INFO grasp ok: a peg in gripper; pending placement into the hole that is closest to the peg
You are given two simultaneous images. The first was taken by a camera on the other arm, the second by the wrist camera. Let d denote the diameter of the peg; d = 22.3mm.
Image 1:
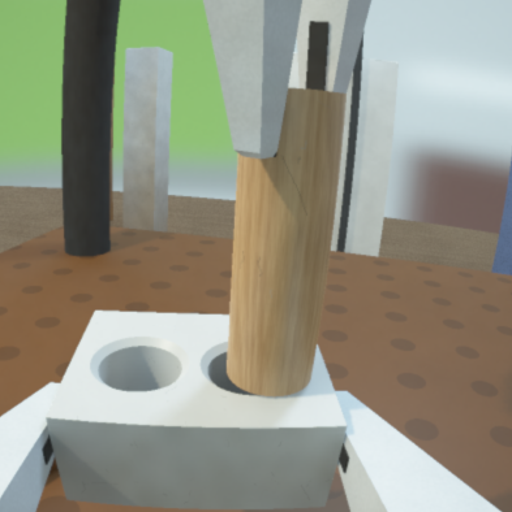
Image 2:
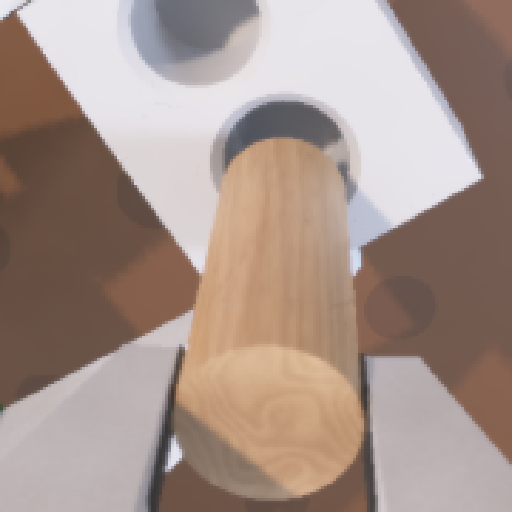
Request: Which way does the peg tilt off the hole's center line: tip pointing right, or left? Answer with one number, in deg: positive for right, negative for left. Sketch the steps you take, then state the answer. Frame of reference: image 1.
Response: Tip at [269, 370]
50 mm back along its center line: [287, 177]
If it were straight, that would be at [287, 177]
The difference has a component of 0.5 px right
At about 4.59 px/mm, that's 0.5 / 4.59 = 0.1 mm
Its tail end leans asin(0.1 / 50) = 0° that way
=> 0

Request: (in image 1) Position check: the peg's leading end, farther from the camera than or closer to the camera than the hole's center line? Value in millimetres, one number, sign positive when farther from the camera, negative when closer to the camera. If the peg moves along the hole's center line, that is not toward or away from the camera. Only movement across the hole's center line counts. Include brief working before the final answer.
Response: Image 1: tip at [269, 370], hole at [250, 365]
Image 2: tip at [283, 196], hole at [285, 165]
Let g be the gap along the axis, d the offset away from image 1's camera, and s the offset to the right in image 1
s ≈ 5.1 mm
In image 1 it looks -1.1 mm out along the axis: 0.83 g + 0.56 d - 0.01 s = -1.1
In image 2 it looks 0.0 mm across the axis (right is positive): 0.88 d + 0.48 s = 0.0
Solving: g = 0.6 mm, d = -2.8 mm
=> -2.8

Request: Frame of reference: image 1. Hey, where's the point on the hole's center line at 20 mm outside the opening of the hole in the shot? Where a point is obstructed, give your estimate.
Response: [255, 297]

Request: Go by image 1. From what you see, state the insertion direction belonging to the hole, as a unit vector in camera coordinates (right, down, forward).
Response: [-0.04, 0.92, 0.40]

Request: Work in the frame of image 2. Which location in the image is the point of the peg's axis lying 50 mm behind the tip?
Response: [273, 341]

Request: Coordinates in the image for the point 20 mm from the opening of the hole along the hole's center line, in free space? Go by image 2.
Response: [282, 210]

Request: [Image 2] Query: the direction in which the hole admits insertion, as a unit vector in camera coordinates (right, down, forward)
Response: [-0.02, -0.31, 0.95]

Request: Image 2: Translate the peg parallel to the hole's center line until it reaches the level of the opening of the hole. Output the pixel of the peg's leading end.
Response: [283, 195]

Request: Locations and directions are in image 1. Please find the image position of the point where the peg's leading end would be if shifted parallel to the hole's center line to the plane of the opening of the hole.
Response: [269, 372]
